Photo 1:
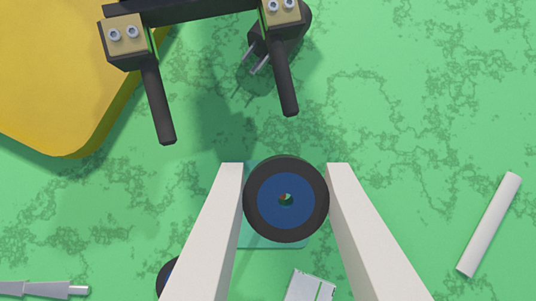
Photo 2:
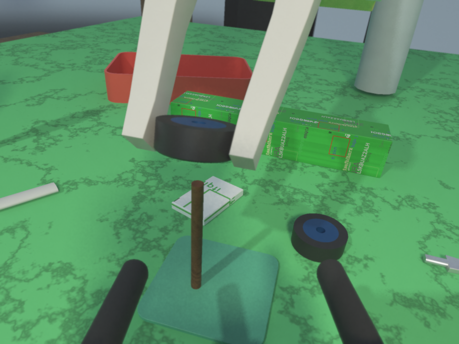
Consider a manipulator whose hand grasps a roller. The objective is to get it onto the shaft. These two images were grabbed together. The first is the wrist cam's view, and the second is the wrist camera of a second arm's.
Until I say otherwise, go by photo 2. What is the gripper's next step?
Tilt the roller's back end 5 degrees to the left and 14 degrees toward the viewer, pivoting on its leading end. Shift the roller 0.1 cm to the right and 0.1 cm away from the viewer. Then guide it straight on.
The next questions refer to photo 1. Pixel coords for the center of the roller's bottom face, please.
[284, 192]
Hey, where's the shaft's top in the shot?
[280, 195]
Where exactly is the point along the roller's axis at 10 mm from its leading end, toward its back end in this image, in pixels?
[285, 199]
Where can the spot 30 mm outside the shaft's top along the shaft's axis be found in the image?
[284, 194]
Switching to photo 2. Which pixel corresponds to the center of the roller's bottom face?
[195, 151]
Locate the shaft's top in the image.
[197, 183]
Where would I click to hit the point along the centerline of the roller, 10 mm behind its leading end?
[198, 126]
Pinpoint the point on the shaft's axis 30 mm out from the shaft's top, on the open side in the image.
[198, 115]
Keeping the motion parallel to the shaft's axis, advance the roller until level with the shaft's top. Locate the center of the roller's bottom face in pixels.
[195, 184]
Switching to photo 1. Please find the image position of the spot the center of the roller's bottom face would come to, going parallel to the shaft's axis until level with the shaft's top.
[282, 193]
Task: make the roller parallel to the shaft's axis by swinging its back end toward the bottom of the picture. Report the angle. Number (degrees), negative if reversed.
-15
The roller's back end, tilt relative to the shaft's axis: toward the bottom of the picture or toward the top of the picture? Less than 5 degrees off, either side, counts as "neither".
down
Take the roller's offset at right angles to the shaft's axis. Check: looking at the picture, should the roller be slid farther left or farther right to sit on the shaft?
Farther left
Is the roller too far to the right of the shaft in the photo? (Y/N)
Y
